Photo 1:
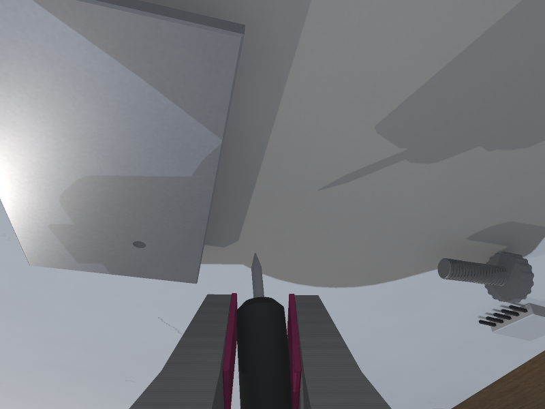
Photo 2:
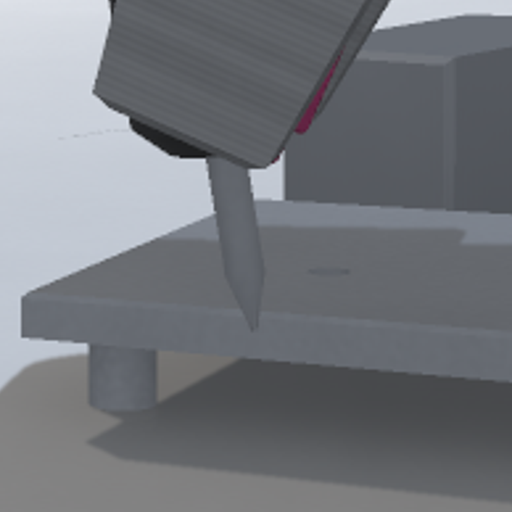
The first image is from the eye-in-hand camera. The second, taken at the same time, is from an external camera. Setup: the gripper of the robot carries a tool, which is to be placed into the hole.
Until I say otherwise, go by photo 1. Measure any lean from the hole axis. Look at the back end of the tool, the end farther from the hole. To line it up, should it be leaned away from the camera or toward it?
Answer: Toward it
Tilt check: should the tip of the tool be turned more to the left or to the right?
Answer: right
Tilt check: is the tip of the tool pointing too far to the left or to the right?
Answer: left
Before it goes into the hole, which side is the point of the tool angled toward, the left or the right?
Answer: It's angled toward the left.
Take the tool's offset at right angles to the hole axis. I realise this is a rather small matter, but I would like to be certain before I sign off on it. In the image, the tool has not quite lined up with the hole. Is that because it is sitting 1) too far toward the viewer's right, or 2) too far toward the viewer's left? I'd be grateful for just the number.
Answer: 1
